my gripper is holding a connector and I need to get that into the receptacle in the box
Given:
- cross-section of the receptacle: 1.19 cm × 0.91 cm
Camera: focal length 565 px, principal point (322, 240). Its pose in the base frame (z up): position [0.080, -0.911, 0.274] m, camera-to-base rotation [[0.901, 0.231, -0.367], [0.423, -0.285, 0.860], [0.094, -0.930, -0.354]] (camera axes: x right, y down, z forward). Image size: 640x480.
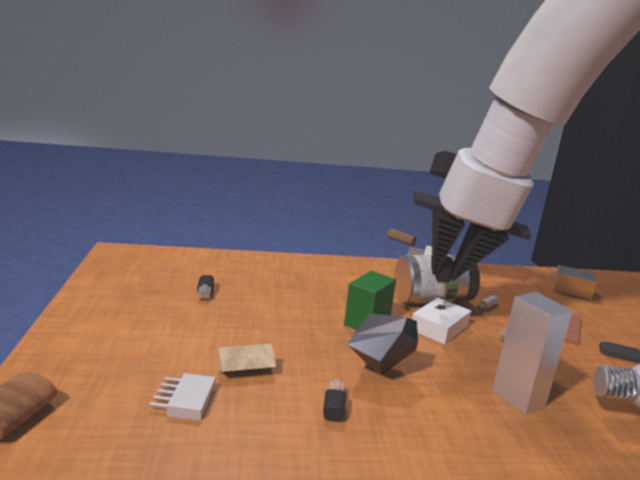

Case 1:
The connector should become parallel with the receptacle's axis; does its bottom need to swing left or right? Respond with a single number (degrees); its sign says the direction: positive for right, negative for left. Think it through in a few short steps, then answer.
Bottom at (439, 292)
30 mm back along its center line: (444, 265)
If it were straight, that would be at (444, 264)
The difference has a component of 0.3 px right
At about 1.05 px/mm, that's 0.3 / 1.05 = 0.3 mm
Its tail end leans asin(0.3 / 30) = 1° that way, so its bottom points left
So: 1

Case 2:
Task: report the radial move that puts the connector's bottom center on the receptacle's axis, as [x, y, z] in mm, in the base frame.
[1.6, 9.7, 0.0]

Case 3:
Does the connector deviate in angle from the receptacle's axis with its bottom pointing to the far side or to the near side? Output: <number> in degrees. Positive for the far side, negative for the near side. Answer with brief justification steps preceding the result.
If it were straight, the connector would be seen about 66° from end-on
It's seen about 63° from end-on
Its tail end leans 66 - 63 = 3° to the near side, so its bottom points to the far side
So: 3

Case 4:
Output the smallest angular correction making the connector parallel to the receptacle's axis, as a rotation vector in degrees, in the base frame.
[-2, -1, 0]

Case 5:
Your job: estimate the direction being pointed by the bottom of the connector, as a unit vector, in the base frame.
[-0.02, 0.04, -1.00]

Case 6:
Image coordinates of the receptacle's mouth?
(440, 307)

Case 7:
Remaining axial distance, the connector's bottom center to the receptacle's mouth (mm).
20.0 mm

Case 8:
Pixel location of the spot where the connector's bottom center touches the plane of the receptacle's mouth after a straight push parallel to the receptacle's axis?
(436, 310)

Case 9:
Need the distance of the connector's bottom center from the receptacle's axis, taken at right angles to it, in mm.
9.8 mm
